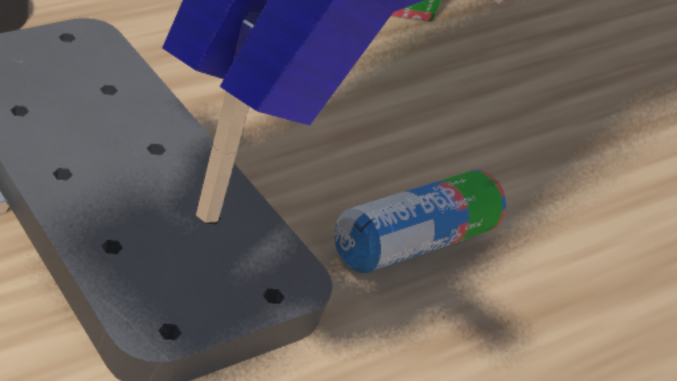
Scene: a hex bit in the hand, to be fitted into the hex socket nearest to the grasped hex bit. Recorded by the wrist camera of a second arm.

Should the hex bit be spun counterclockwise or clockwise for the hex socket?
Clockwise
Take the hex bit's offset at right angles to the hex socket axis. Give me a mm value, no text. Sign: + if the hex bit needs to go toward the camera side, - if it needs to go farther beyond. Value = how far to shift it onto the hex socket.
1.9
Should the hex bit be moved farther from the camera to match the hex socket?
No
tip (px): (208, 215)
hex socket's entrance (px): (169, 331)
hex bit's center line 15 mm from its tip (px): (222, 158)
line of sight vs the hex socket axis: 40°
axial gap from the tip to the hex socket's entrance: 36.6 mm
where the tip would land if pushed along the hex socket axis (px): (180, 328)
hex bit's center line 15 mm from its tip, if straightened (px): (222, 157)
